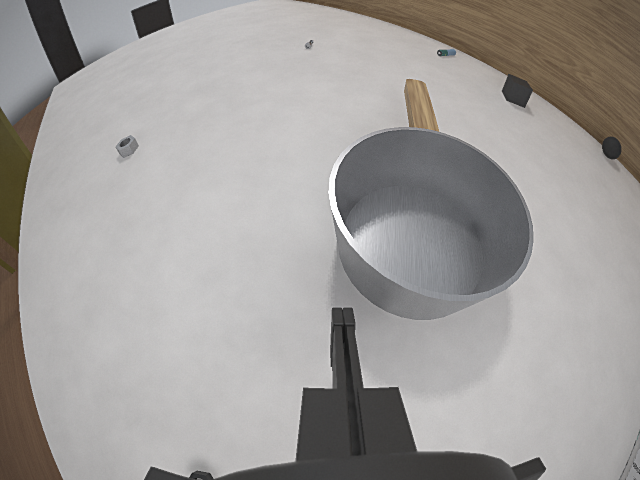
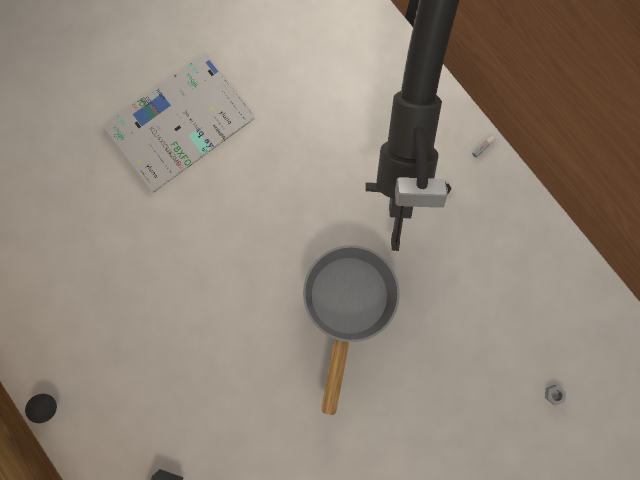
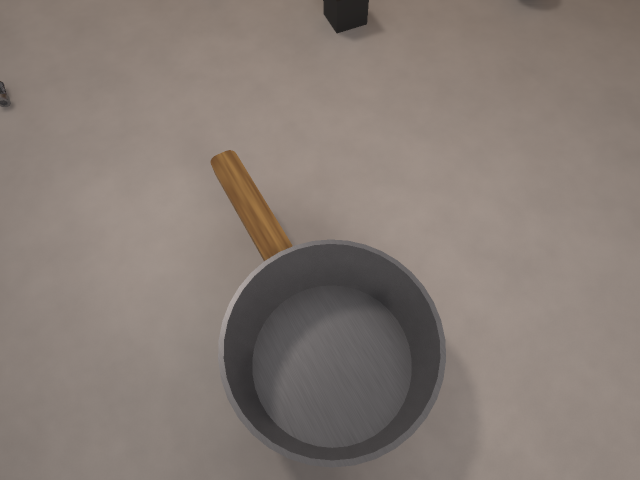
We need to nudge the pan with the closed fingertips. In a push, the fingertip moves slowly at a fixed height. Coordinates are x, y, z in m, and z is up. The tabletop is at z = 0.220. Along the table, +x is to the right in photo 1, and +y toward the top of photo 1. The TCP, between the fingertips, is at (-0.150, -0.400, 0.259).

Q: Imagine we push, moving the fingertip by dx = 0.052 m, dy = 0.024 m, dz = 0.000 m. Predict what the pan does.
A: It slides, and turns counterclockwise by about 15° (seen from above).
